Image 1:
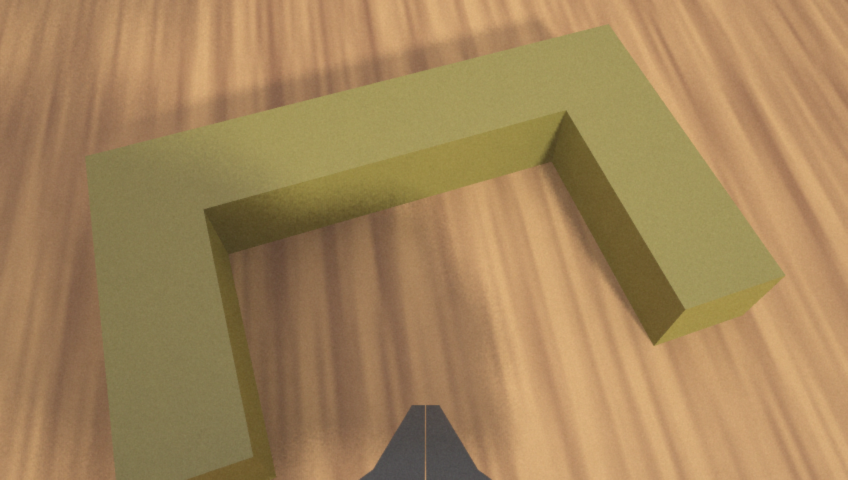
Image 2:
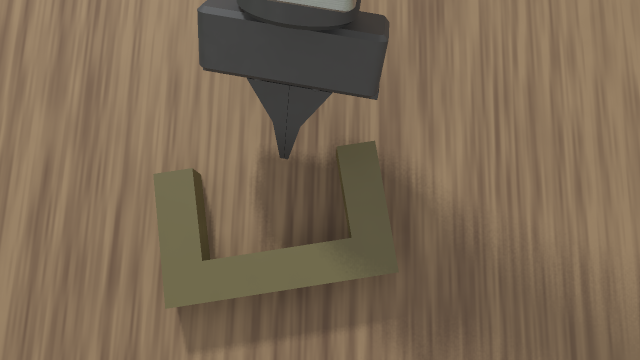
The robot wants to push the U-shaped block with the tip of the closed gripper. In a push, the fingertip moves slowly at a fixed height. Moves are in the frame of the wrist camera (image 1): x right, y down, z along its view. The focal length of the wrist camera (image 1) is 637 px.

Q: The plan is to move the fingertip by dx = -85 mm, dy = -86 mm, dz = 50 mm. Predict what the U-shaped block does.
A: It slides, and turns clockwise by about 30° (seen from above).
